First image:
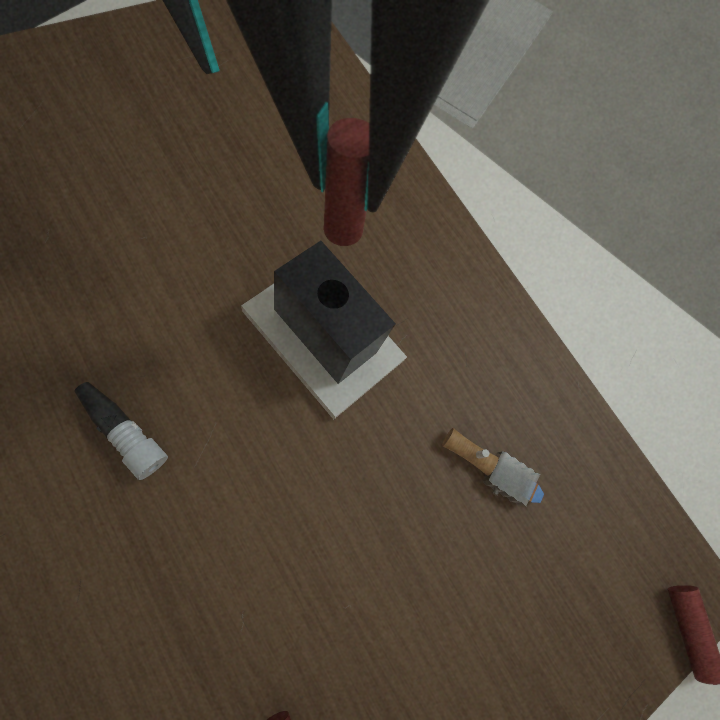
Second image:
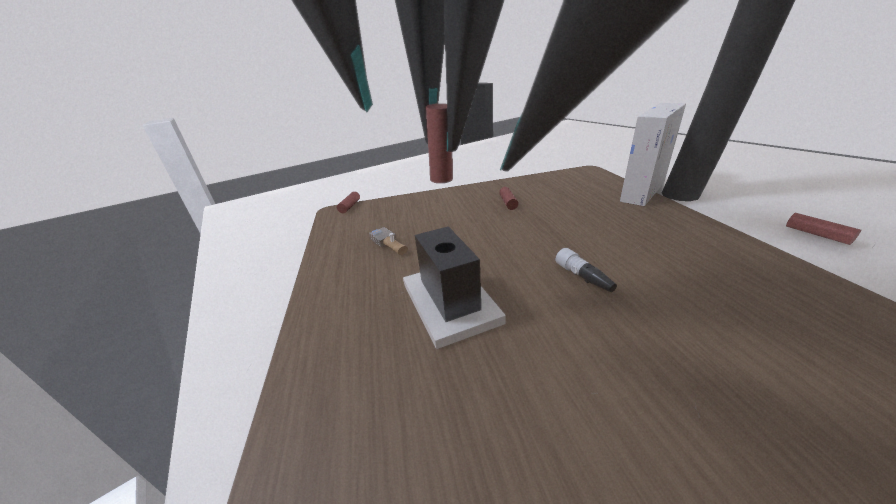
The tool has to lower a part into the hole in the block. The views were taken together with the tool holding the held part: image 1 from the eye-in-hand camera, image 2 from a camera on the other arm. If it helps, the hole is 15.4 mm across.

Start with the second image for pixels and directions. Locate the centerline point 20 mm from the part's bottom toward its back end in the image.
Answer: (440, 147)
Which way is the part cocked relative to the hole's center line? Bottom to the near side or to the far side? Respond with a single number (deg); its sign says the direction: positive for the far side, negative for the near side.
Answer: 4
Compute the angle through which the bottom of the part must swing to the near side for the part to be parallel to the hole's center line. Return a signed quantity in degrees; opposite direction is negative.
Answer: 4
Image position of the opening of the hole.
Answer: (445, 247)
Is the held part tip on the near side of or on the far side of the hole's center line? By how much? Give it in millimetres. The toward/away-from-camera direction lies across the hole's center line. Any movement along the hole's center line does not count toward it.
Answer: 2 mm to the near side
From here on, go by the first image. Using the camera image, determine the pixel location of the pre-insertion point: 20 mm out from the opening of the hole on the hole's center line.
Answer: (338, 274)
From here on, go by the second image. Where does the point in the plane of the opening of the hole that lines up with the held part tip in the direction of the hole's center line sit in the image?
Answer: (447, 248)
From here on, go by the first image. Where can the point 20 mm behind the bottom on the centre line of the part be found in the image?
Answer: (347, 193)
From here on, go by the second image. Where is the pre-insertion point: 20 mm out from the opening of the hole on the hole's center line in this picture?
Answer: (442, 223)
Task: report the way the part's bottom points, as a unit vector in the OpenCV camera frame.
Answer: [0.03, 0.82, 0.57]
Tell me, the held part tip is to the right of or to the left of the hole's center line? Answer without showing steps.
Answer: Right
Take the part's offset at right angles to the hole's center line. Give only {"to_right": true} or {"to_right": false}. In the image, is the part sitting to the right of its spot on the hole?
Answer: {"to_right": true}
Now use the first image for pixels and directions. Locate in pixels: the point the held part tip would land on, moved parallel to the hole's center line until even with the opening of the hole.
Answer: (328, 291)
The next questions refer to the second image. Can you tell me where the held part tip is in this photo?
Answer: (441, 178)
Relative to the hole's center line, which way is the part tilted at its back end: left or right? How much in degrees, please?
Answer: 3° right
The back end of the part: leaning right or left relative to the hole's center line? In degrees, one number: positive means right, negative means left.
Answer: 3
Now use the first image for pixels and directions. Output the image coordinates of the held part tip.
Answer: (343, 229)
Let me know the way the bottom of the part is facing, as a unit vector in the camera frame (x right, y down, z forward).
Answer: [-0.10, 0.35, 0.93]
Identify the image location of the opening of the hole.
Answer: (333, 294)
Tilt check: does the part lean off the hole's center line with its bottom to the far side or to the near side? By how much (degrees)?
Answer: 1° to the near side
